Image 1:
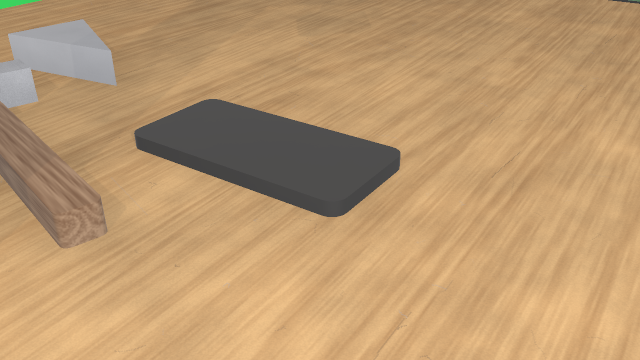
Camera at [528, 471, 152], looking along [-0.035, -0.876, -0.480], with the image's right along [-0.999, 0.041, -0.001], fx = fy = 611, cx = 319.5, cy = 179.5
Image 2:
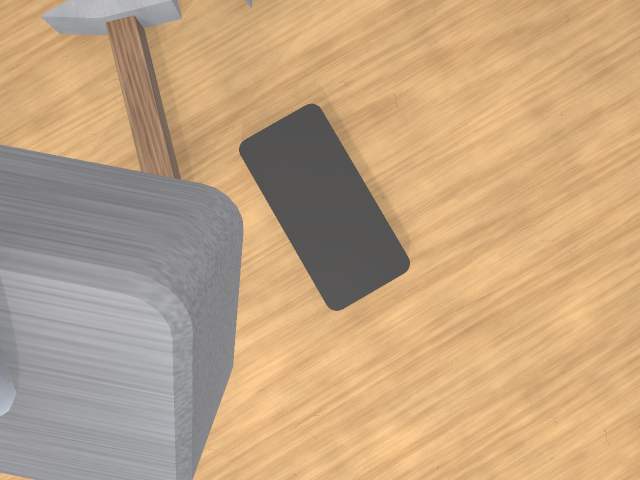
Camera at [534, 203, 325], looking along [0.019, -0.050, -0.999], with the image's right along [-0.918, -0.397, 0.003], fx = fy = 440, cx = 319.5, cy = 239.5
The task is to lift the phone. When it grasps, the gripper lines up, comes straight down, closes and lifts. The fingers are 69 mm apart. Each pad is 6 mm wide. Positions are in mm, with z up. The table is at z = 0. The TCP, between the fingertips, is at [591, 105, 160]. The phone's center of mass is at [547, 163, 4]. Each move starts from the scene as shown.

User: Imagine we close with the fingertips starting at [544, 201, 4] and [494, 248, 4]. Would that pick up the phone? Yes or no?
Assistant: No

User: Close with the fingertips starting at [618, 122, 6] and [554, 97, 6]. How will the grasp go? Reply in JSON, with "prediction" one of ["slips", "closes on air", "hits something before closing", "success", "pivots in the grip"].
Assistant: {"prediction": "slips"}
